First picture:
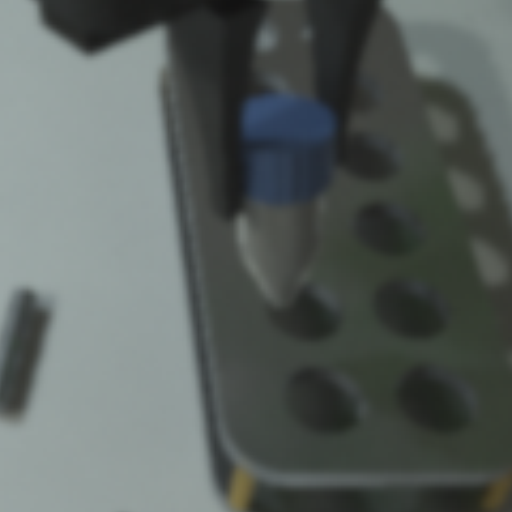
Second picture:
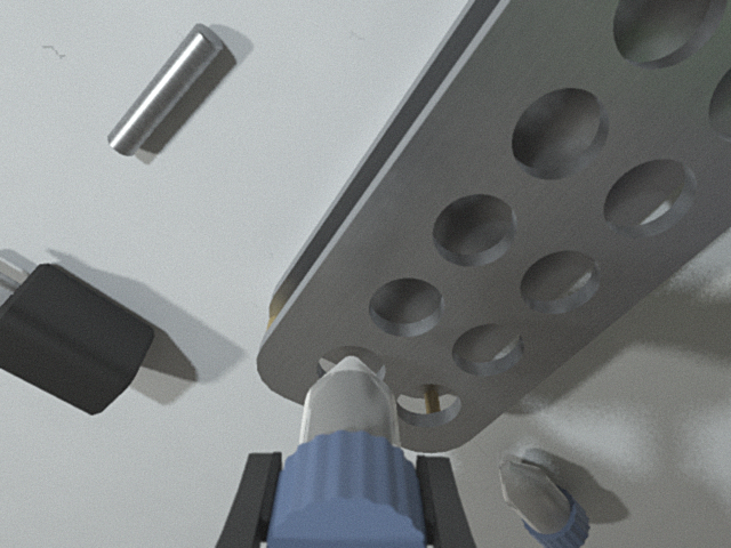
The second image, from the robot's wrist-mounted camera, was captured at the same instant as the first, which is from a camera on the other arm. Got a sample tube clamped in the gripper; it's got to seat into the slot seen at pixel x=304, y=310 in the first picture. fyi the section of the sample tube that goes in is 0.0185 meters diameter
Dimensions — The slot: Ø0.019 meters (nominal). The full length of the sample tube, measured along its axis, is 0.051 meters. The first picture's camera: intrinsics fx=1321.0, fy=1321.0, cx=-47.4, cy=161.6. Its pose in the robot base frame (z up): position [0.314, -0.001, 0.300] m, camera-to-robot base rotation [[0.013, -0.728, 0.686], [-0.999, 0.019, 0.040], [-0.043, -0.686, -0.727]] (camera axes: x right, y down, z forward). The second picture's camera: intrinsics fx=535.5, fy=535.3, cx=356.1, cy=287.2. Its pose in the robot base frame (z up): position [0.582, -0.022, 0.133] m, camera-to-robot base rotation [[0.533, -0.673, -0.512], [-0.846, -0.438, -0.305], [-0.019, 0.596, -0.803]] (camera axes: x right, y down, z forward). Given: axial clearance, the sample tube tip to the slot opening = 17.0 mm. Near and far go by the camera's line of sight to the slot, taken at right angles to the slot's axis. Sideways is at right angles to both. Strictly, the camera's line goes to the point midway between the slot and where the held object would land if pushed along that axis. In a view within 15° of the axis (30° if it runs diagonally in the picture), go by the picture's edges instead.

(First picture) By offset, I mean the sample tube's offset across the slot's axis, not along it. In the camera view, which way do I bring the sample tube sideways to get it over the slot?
To the right
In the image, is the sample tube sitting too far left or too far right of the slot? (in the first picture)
Left
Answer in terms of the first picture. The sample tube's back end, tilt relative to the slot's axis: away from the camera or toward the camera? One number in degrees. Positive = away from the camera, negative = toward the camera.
8.7
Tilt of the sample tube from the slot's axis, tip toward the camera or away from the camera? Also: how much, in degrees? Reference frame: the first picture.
toward, 8.7°
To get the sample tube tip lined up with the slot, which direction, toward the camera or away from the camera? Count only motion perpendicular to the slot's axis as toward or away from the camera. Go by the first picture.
away
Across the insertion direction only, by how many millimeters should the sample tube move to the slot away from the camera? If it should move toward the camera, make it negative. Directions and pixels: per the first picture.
+12.5 mm
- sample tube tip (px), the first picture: (281, 300)
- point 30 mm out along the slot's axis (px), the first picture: (323, 233)
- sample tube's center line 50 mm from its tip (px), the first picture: (280, 127)
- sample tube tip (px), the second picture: (351, 364)
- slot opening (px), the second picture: (406, 308)
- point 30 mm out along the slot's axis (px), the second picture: (414, 399)
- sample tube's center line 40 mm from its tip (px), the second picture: (348, 497)
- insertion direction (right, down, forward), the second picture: [0.02, -0.60, 0.80]
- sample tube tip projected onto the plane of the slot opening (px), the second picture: (353, 317)
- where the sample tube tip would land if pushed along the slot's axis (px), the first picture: (271, 342)
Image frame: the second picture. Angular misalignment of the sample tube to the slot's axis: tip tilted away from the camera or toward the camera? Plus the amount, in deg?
away, 12.7°
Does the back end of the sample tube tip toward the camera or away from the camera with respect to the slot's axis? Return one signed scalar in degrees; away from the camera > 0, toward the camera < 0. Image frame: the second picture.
-12.7
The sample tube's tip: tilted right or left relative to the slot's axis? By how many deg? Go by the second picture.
left, 1.4°
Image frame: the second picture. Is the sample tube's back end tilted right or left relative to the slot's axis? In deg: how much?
right, 1.4°
